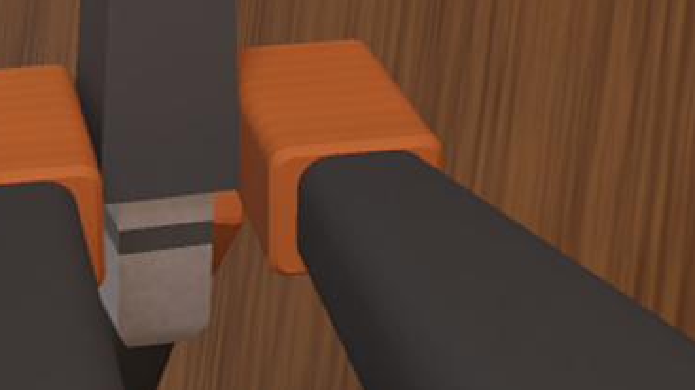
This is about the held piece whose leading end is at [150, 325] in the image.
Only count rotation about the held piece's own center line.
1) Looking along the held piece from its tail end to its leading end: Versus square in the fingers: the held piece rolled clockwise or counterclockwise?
Counterclockwise
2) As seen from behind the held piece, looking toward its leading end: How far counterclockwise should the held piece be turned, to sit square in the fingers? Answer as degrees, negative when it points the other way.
-7.2
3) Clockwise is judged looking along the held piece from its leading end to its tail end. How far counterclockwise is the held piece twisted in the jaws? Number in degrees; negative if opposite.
-7.2
